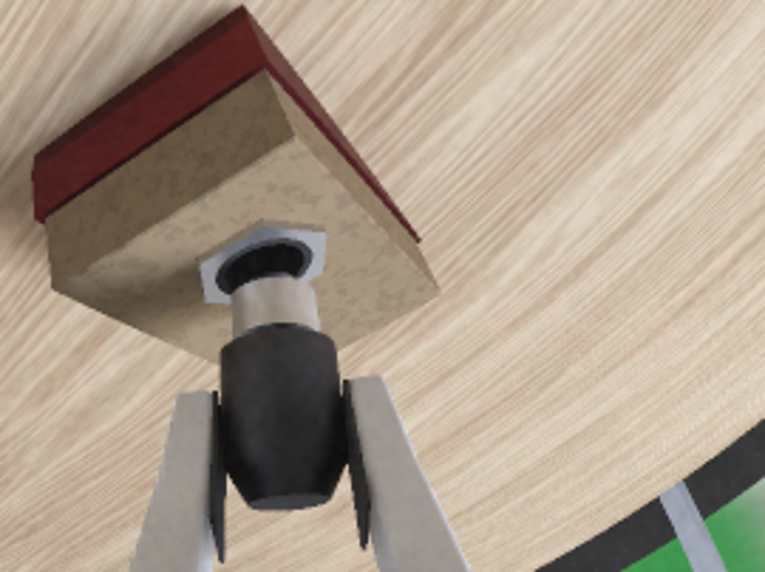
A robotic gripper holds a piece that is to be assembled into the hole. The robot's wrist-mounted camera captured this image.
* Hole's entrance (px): (264, 269)
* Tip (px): (272, 287)
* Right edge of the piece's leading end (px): (300, 283)
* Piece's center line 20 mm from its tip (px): (280, 384)
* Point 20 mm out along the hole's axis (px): (295, 358)
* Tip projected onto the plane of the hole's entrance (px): (265, 269)
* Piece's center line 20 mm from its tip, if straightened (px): (303, 379)

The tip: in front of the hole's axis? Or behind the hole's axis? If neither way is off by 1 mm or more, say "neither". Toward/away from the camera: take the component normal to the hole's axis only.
neither

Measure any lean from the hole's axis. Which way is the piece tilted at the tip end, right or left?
Right

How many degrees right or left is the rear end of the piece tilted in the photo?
12.0° left.

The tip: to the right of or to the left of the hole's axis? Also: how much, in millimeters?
0 mm
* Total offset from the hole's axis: 0 mm
